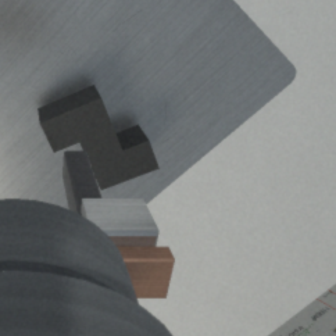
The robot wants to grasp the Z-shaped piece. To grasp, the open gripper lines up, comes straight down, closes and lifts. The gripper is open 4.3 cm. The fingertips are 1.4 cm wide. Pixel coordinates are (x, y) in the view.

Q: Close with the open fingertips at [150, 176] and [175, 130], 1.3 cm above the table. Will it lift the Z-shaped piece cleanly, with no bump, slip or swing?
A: No.
